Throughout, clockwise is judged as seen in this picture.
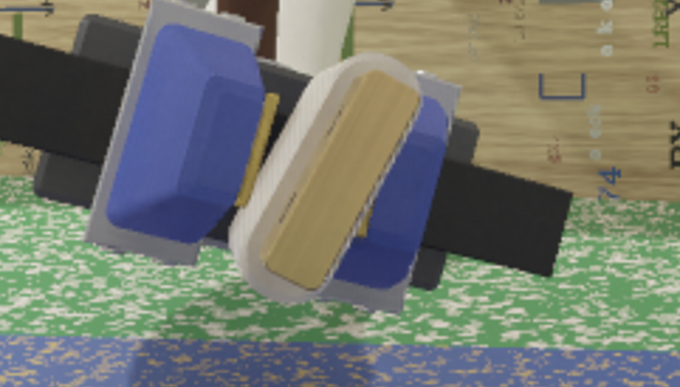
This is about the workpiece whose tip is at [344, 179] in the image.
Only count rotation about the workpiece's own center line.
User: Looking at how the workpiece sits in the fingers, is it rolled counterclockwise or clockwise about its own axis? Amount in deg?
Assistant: clockwise, 13°
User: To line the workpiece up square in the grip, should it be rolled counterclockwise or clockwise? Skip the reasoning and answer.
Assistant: counterclockwise
